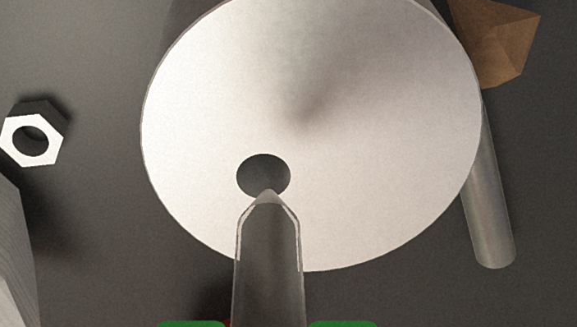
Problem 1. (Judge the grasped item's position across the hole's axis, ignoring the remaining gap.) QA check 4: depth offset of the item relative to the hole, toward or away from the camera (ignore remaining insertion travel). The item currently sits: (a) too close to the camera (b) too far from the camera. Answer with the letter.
a
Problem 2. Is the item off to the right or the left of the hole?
It's off to the right.
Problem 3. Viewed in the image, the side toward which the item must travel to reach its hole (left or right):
Left
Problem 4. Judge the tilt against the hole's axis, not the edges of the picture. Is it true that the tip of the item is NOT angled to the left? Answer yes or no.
yes
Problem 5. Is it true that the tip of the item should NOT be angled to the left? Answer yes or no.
no
